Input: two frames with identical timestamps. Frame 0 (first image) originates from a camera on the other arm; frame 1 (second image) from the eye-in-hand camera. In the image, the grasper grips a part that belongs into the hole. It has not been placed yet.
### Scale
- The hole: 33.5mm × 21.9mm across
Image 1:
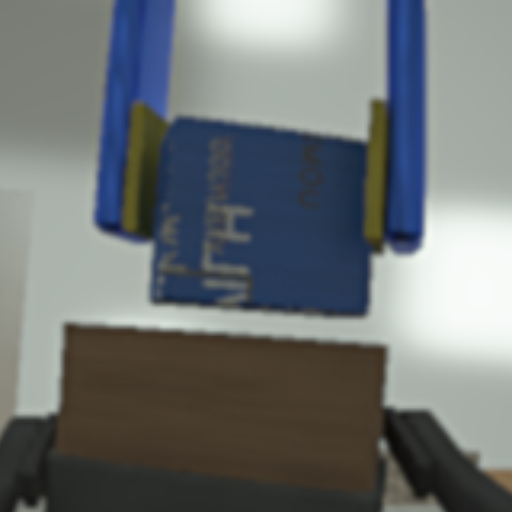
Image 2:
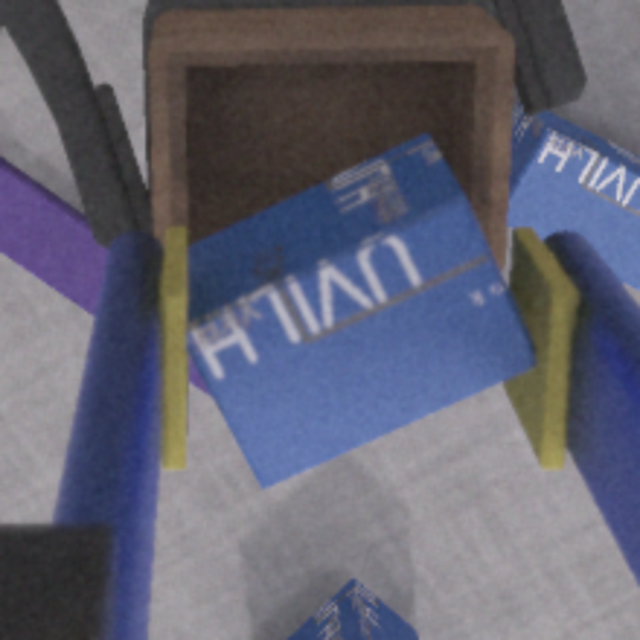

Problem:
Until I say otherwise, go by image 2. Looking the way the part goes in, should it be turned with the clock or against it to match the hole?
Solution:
With it
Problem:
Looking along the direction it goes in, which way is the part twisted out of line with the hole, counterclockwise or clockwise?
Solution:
It's twisted 25° counterclockwise out of line.
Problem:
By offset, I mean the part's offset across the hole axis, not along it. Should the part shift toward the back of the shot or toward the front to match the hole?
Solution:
Toward the front
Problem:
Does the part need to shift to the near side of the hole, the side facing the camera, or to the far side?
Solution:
near
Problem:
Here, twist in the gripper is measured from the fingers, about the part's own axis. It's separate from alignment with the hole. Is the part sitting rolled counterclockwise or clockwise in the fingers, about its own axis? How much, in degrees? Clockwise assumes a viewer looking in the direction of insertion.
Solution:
Counterclockwise, 27°
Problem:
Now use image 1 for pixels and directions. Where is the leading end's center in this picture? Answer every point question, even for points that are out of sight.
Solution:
(253, 310)
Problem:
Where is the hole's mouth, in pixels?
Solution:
(239, 333)
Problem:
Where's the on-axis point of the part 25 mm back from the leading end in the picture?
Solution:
(262, 153)
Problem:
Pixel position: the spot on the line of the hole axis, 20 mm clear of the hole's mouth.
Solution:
(248, 192)
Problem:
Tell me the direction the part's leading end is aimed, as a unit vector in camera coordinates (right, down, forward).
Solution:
[-0.07, 1.00, 0.03]
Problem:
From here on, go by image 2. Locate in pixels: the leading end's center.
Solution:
(338, 263)
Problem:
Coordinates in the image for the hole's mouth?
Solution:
(331, 159)
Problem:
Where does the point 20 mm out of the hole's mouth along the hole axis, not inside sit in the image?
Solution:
(345, 207)
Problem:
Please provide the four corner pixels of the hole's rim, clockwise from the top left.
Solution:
(184, 69), (478, 63), (472, 246), (188, 251)
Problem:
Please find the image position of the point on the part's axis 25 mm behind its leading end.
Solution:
(359, 341)
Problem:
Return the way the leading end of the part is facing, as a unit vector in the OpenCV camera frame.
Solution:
[0.00, -0.29, 0.96]
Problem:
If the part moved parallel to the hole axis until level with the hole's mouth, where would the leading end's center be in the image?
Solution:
(336, 253)
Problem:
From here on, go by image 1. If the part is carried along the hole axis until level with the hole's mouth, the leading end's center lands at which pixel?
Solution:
(251, 334)
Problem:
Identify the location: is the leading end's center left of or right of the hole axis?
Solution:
Right
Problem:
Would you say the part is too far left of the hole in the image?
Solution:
No
